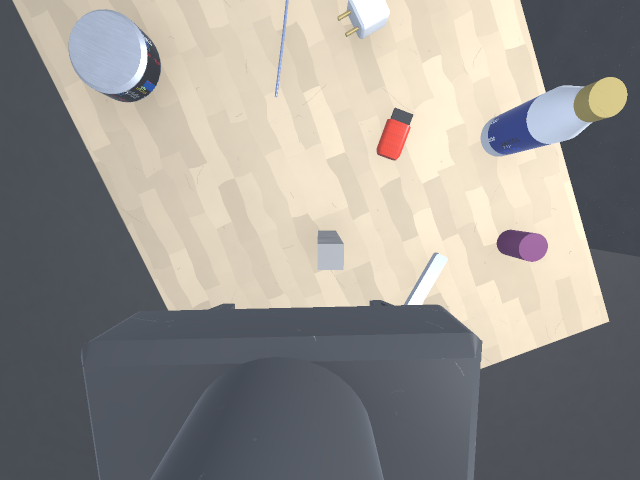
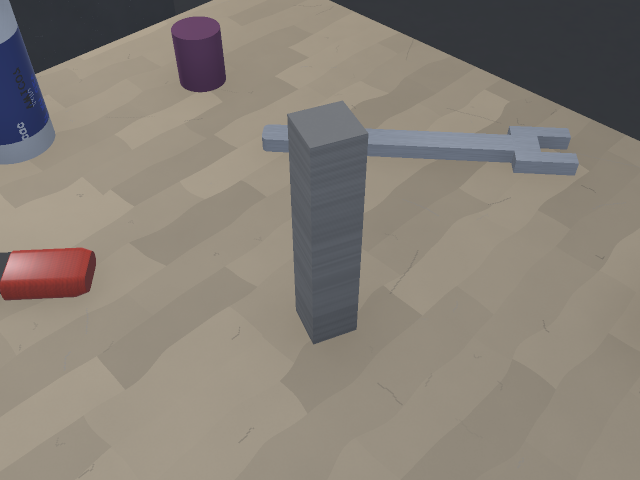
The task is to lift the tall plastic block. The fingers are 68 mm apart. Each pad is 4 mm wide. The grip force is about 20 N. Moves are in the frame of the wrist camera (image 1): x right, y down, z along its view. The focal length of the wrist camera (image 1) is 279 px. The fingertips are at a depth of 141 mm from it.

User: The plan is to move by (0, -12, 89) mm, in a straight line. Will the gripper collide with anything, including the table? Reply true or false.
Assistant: false

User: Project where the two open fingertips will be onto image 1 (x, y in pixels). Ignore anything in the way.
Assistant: (267, 266) and (349, 264)

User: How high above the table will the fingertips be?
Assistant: 134 mm
